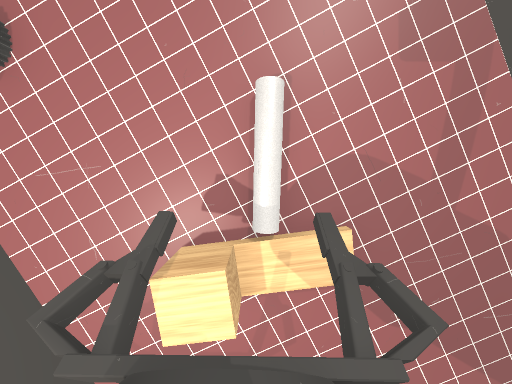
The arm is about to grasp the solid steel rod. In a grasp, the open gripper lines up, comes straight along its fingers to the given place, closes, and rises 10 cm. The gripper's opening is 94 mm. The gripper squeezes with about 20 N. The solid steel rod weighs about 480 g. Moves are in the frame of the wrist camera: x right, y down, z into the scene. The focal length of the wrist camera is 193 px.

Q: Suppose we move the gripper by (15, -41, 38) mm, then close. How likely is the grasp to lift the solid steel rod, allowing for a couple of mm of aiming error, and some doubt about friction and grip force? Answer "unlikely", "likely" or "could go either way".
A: could go either way

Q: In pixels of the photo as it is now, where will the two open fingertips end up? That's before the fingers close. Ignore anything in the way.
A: (211, 163) and (318, 163)

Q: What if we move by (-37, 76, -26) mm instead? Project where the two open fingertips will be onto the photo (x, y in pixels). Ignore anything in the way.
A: (88, 360) and (259, 362)

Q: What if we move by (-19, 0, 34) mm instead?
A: (170, 211) and (280, 212)

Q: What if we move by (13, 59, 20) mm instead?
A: (203, 287) and (323, 288)
